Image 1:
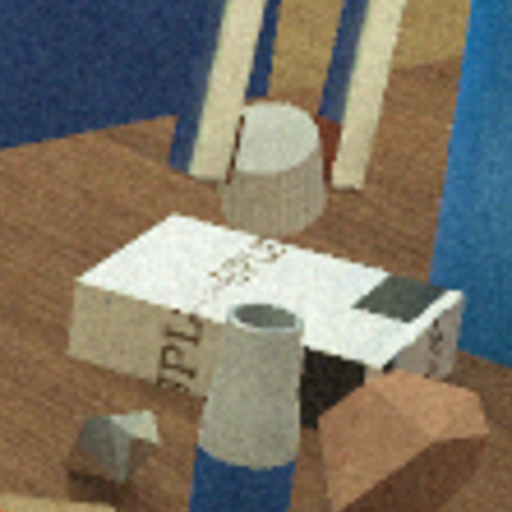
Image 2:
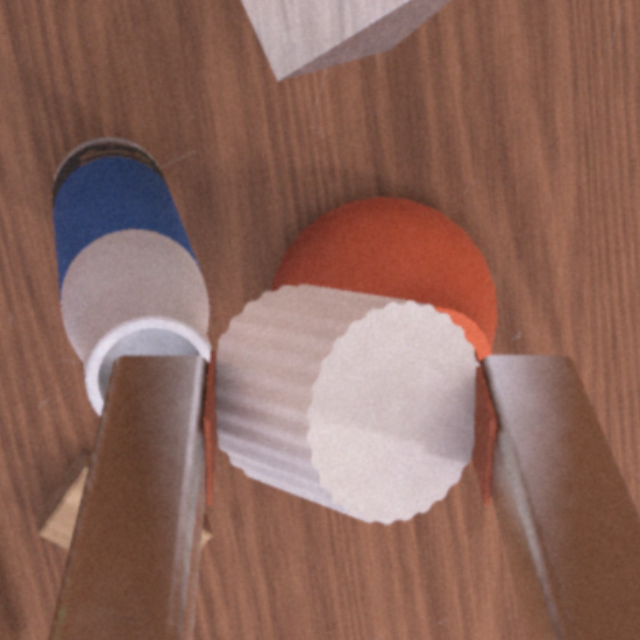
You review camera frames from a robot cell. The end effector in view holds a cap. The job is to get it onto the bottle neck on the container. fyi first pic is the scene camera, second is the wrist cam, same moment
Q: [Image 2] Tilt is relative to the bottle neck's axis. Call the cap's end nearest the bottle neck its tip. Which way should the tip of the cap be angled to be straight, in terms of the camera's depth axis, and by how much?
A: Toward the camera, 5°
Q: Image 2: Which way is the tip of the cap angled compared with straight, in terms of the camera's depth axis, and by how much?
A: Away from the camera, 5°
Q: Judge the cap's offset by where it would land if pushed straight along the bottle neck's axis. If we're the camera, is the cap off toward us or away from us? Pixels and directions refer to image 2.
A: toward us
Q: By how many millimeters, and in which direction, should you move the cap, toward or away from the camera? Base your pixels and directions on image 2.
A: 8.6 mm away from the camera
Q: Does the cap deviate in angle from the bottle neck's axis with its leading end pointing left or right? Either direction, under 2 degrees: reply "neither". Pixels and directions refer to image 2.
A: Left
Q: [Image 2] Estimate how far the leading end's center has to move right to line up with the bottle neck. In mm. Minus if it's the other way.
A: -15.9
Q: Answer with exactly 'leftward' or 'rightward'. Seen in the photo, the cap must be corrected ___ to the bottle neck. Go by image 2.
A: leftward
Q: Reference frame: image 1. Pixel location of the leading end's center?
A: (273, 201)
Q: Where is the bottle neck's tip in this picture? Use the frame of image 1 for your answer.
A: (265, 316)
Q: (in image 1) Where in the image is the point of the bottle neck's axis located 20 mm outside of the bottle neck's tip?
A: (277, 234)
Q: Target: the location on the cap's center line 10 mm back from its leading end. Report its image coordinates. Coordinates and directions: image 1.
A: (269, 167)
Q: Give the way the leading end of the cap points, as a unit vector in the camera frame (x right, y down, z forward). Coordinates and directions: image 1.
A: [0.17, 0.72, 0.67]
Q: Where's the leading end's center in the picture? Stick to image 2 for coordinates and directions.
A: (293, 385)
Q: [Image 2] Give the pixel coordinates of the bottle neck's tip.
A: (152, 378)
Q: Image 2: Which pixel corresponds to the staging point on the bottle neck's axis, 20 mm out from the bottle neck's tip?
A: (167, 442)
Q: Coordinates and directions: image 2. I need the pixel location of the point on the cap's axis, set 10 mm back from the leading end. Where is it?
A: (347, 399)
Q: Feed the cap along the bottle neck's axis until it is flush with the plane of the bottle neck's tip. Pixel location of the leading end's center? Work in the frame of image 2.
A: (245, 284)
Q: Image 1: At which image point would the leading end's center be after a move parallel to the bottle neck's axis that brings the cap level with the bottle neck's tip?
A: (253, 346)
